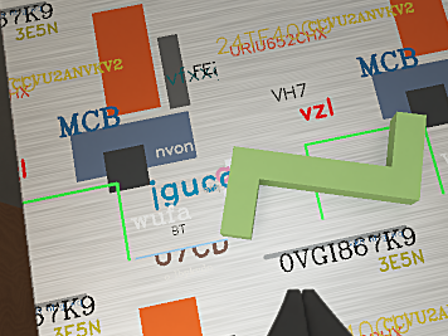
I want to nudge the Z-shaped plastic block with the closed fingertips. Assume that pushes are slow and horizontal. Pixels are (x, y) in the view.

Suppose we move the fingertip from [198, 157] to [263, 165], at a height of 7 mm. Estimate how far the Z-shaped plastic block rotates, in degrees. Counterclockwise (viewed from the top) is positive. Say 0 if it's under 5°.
0

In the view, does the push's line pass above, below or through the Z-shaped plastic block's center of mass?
Through it

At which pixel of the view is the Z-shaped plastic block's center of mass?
[324, 176]
